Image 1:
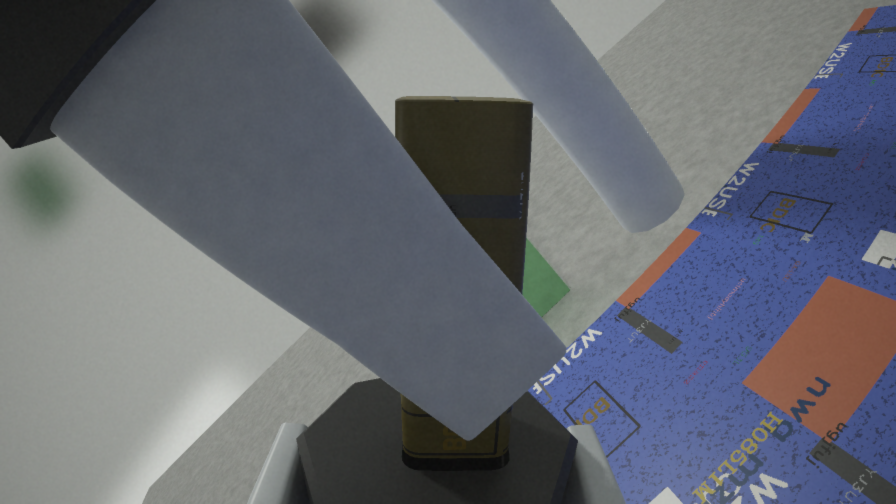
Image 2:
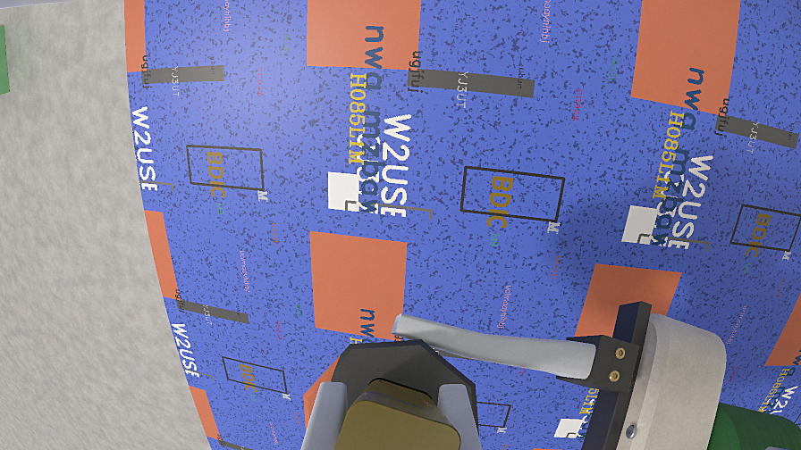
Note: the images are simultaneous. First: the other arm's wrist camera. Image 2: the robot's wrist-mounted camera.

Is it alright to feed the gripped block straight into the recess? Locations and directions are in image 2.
Yes. It's lined up and straight, so push it straight in.
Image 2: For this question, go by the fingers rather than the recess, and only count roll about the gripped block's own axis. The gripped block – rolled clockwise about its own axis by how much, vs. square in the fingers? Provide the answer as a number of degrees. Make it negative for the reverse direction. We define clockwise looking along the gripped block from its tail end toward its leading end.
18
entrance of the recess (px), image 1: [454, 435]
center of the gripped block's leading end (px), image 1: [454, 425]
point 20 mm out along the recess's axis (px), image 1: [457, 347]
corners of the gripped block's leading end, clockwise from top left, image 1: [407, 396], [499, 396], [510, 458], [401, 458]
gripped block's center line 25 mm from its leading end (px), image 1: [457, 308]
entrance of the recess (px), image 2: [393, 416]
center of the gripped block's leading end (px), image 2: [392, 417]
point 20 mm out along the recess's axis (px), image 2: [393, 426]
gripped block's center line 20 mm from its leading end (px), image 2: [392, 428]
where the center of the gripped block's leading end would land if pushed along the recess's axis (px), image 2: [392, 416]
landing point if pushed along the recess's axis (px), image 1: [454, 435]
